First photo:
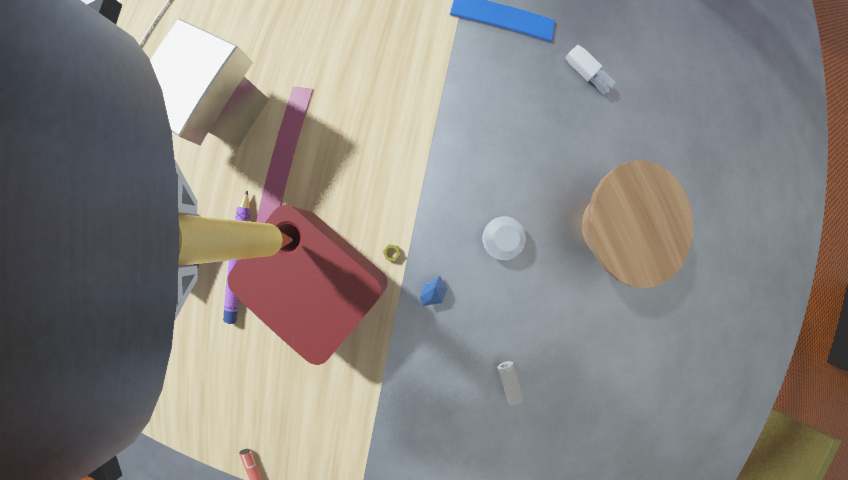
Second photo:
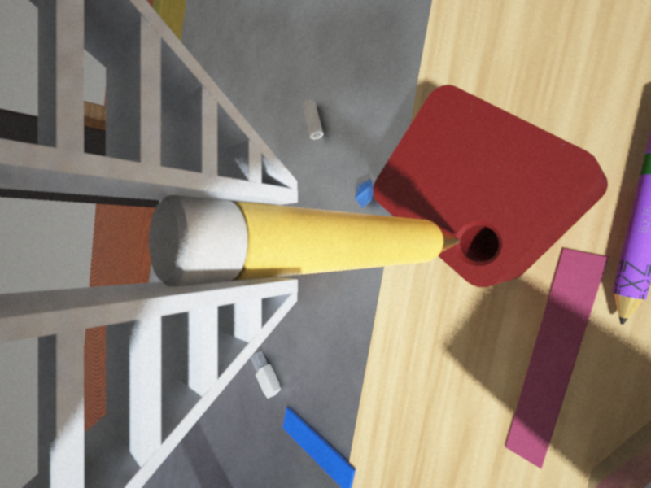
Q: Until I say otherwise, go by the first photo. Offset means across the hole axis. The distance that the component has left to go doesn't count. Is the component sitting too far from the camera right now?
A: No
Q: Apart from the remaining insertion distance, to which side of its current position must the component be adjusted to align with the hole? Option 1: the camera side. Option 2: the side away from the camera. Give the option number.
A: 2
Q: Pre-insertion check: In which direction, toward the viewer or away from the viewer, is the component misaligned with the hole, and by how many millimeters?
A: Toward the viewer, 5 mm
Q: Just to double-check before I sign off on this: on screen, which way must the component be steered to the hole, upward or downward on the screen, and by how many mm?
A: Upward, 1 mm
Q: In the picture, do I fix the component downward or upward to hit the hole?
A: Fix it upward in the picture.
